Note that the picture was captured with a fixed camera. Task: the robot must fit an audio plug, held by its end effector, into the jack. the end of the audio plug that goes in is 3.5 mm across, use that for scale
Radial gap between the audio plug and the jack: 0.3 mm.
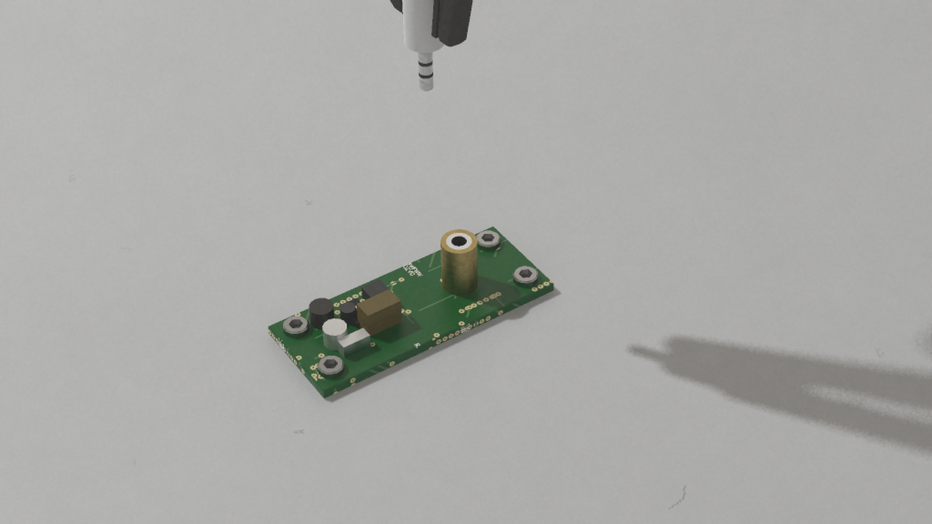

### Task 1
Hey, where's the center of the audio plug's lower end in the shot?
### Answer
(426, 88)
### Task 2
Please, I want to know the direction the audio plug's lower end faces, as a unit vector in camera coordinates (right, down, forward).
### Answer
[0.01, 0.75, 0.67]
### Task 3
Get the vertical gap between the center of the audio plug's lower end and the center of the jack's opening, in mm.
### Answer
48.7 mm
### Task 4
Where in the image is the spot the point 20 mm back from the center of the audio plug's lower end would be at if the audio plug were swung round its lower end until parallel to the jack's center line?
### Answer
(424, 20)
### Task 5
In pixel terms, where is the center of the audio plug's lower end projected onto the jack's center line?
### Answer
(456, 90)
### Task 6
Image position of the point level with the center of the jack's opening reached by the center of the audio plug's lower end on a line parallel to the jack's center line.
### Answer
(431, 239)
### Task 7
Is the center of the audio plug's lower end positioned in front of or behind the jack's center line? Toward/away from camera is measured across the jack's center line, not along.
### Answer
behind
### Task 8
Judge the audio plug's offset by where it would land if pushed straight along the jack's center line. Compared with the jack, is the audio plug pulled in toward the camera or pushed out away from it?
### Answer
Pushed out
